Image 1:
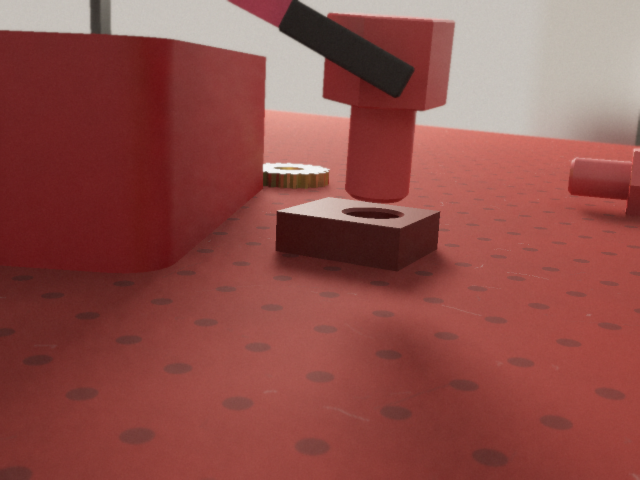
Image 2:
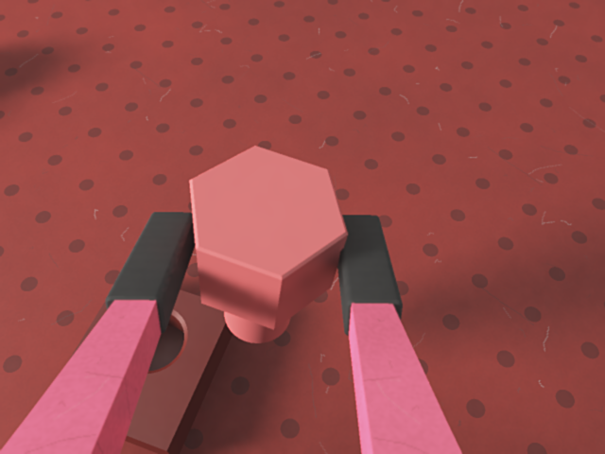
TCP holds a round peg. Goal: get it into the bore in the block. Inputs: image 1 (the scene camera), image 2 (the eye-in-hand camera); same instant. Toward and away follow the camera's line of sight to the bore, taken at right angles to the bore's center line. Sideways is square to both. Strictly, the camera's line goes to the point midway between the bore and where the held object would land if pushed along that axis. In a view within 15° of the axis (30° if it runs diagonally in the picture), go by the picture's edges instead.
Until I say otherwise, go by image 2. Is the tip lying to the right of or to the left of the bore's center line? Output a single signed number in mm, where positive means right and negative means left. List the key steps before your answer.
Tip at (257,314), bore at (151,338)
Gap along the axis ≈ 9.8 mm
Pushed straight in, it lands at (259,329)
Its miss has a component of 104.9 px right
Scale that way ≈ 3.74 px/mm
Offset = 104.9 / 3.74 = 28.0 mm
=> 28.0

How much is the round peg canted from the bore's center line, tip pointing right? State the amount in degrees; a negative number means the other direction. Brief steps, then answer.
Tip at (257,314)
30 mm back along its center line: (263,252)
If it were straight, that would be at (249,255)
The difference has a component of 13.8 px right
At about 4.64 px/mm, that's 13.8 / 4.64 = 3.0 mm
Its upper end leans asin(3.0 / 30) = 6° that way, so its tip points left
=> -6
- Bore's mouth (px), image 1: (372,212)
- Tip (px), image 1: (376,196)
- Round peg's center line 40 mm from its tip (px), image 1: (389,43)
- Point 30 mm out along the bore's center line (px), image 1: (378,115)
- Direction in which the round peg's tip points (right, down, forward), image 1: [-0.06, 0.95, 0.31]
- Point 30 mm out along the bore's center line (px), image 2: (121,287)
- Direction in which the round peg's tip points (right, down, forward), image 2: [-0.11, 0.58, 0.81]
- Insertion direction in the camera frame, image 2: [-0.01, 0.56, 0.83]
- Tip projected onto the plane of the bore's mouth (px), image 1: (374,232)

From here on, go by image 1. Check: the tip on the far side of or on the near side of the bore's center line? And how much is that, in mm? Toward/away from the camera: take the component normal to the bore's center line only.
Near side, 29.5 mm

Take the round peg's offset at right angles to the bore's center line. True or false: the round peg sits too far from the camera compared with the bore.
False
